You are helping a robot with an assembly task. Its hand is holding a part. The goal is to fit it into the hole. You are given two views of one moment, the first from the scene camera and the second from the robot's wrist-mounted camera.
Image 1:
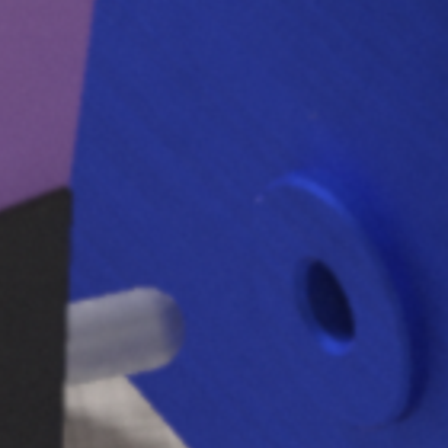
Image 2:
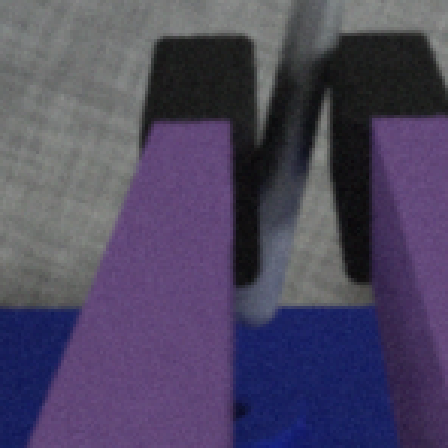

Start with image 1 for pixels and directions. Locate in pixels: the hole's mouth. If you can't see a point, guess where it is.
(323, 305)
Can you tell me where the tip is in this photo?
(182, 320)
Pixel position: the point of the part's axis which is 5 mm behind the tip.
(109, 337)
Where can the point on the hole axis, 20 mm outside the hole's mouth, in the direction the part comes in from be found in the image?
(64, 414)
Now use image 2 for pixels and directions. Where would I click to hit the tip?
(247, 324)
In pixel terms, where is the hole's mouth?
(218, 406)
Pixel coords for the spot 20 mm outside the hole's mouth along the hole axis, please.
(213, 219)
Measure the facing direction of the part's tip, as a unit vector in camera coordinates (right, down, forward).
[-0.21, 0.94, 0.27]
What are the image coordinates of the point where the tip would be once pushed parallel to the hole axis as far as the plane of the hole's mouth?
(249, 407)
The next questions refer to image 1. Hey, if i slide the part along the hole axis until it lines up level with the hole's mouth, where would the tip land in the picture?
(296, 273)
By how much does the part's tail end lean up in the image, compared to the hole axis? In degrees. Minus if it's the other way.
9
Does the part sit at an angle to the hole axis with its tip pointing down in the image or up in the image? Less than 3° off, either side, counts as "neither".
down
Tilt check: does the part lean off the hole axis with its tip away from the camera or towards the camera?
towards
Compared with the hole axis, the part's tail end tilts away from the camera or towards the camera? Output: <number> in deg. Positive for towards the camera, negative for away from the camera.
-9
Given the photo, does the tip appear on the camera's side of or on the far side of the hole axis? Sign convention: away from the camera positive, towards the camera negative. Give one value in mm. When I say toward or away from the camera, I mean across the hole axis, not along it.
1.7
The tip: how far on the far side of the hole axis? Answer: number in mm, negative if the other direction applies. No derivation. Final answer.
1.7
